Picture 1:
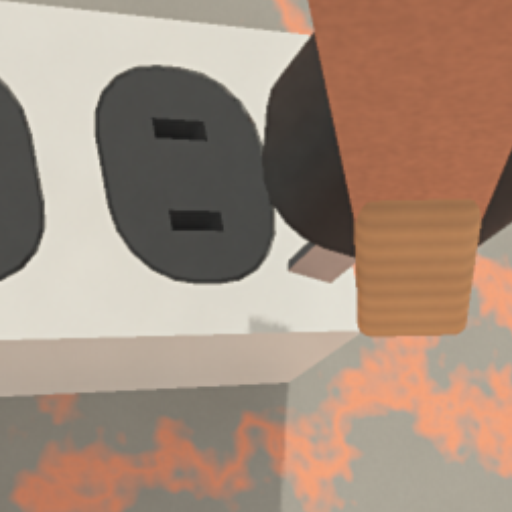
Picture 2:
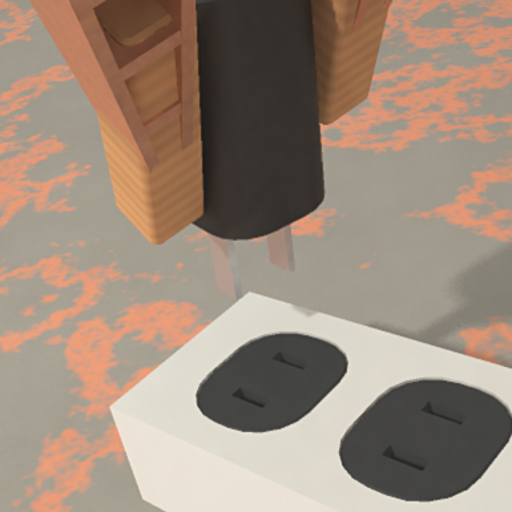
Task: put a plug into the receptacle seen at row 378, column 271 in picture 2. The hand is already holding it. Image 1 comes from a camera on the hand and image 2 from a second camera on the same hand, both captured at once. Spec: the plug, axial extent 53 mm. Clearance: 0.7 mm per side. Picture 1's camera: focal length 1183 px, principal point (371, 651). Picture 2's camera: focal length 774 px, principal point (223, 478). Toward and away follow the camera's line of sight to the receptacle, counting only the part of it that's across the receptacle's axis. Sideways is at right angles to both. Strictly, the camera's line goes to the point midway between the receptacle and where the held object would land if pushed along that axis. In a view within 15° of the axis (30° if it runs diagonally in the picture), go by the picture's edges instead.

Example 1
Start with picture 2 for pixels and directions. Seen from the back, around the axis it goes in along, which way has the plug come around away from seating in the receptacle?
Clockwise
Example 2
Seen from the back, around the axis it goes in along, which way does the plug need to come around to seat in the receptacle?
Counterclockwise
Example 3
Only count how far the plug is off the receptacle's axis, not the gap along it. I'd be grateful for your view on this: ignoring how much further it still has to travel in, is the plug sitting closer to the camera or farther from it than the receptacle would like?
farther
